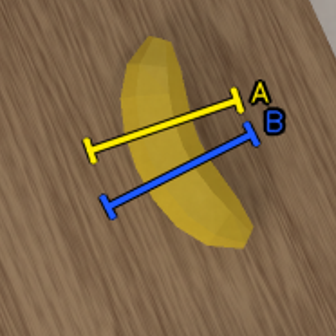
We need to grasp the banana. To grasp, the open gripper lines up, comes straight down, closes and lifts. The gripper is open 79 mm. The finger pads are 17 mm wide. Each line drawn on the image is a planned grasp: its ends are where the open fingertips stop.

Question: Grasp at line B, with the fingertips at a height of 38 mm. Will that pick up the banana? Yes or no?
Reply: No
